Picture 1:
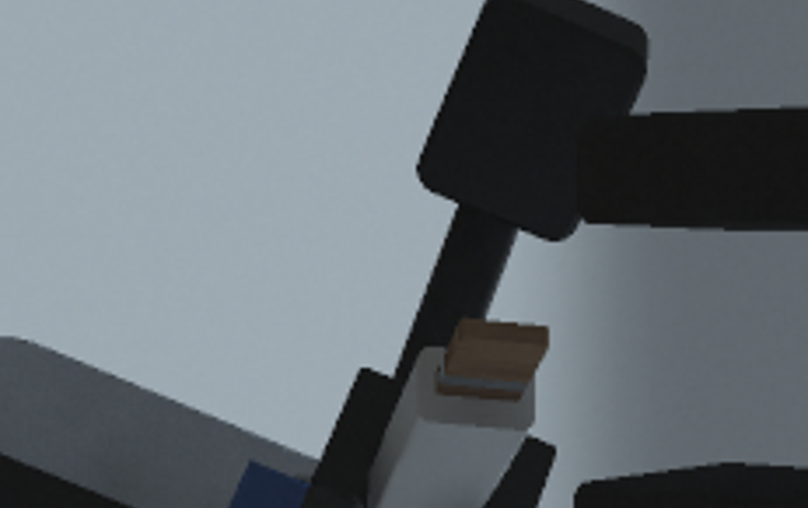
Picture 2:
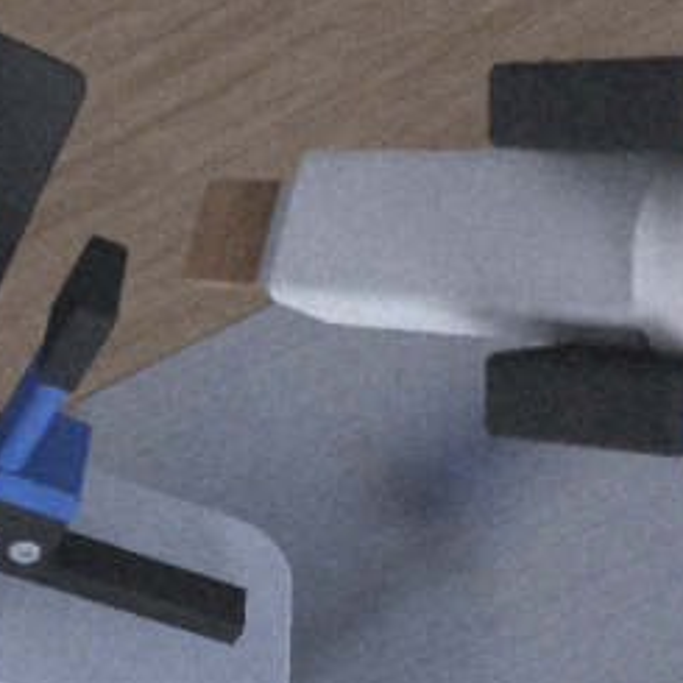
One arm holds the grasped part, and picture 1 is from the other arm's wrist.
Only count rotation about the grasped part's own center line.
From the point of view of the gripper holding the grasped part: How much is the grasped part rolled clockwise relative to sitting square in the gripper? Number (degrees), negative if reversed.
19
